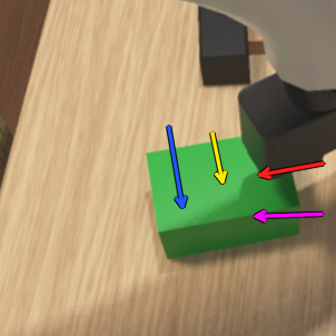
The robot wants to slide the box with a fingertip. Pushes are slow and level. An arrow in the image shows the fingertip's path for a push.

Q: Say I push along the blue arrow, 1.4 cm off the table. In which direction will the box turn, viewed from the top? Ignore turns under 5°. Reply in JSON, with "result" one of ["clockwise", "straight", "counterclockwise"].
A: {"result": "counterclockwise"}
